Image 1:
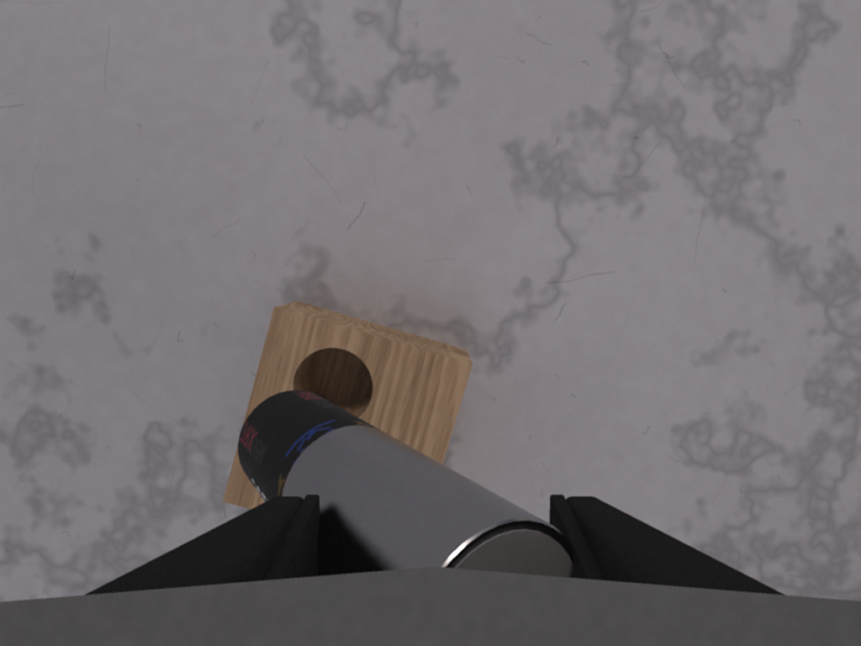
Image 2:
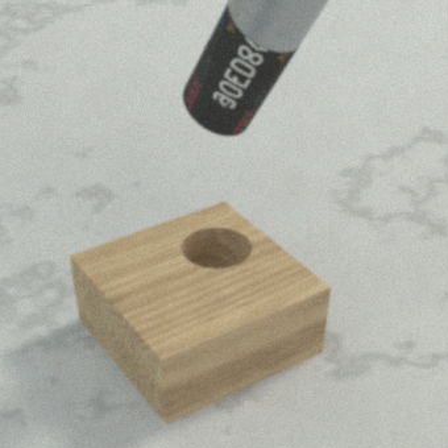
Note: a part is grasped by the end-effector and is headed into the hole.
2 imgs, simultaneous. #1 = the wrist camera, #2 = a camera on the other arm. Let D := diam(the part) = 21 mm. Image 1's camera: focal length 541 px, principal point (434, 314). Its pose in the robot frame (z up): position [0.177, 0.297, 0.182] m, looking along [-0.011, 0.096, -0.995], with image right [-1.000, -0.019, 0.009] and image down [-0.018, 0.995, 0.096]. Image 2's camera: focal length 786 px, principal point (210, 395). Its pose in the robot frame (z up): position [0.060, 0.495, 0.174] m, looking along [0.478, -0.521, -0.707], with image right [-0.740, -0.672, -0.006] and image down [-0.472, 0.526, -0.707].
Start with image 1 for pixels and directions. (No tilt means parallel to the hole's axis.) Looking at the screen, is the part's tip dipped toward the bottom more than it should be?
Yes

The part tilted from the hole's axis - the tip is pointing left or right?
left

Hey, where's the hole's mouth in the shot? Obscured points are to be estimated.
(332, 387)

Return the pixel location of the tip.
(291, 440)

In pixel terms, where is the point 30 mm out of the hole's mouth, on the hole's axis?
(310, 416)

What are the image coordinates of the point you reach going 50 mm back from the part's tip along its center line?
(405, 542)

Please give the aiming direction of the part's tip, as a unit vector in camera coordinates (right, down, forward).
[-0.51, -0.05, 0.86]

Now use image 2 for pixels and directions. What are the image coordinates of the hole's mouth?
(216, 247)

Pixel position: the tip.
(216, 107)

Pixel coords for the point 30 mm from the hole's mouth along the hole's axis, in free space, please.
(216, 163)

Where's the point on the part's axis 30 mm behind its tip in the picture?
(263, 24)

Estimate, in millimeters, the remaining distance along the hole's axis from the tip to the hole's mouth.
47.4 mm

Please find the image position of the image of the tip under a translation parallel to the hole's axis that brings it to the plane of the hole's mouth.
(216, 247)

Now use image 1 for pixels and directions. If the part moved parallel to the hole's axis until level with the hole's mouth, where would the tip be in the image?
(332, 387)
